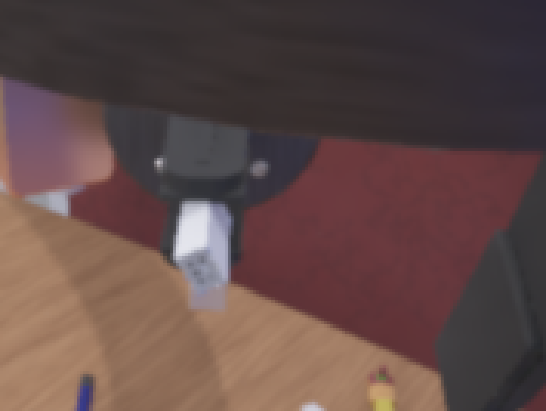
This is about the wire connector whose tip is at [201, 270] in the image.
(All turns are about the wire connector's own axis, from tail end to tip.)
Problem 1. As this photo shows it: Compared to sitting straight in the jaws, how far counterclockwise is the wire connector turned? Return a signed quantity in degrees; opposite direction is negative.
+29
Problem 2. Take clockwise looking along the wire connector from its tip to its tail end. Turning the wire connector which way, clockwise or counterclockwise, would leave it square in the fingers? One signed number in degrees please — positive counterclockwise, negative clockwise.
-29
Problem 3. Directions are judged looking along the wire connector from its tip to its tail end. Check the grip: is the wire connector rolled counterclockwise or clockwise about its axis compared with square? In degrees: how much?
Counterclockwise, 29°
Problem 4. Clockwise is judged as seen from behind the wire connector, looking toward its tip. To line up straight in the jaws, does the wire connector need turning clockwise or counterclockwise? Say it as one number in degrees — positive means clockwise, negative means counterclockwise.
-29
